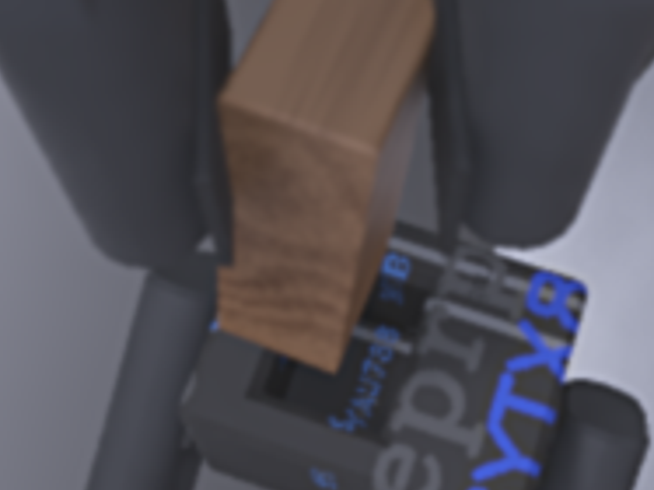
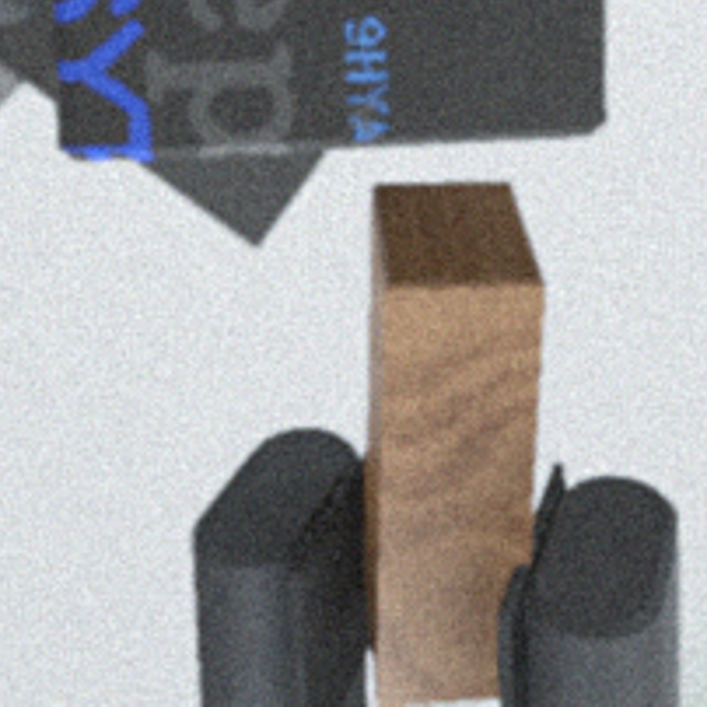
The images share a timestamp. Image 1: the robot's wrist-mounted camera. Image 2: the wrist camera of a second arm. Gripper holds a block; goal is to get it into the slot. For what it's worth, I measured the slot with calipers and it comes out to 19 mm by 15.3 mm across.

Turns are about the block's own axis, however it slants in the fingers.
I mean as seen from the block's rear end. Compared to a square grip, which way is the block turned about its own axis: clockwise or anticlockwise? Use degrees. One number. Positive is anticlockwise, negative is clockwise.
-23.4

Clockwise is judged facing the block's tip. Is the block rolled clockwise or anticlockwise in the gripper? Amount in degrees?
anticlockwise, 23.4°

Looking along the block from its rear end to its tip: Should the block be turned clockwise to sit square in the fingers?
no

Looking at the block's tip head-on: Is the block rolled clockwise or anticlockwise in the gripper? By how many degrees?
anticlockwise, 23.4°
